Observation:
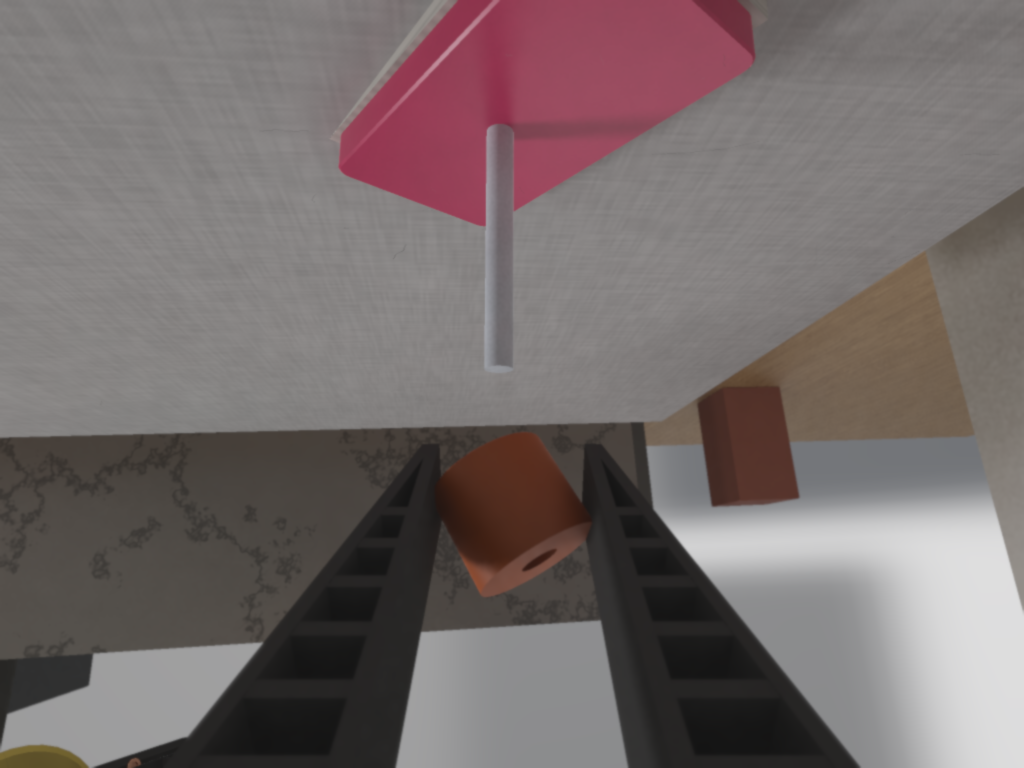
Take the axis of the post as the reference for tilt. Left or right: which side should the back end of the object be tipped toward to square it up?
Left

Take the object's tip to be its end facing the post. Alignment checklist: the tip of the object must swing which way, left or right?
right

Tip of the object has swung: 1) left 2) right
1

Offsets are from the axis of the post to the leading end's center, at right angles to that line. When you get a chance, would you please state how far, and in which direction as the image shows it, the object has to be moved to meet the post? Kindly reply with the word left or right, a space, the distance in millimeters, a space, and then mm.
right 2.5 mm

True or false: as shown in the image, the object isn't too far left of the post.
False

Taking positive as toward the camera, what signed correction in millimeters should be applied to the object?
-7.2 mm

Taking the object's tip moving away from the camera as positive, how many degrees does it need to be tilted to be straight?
-18°

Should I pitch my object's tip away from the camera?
No.

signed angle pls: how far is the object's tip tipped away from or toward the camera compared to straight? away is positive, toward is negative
+18°
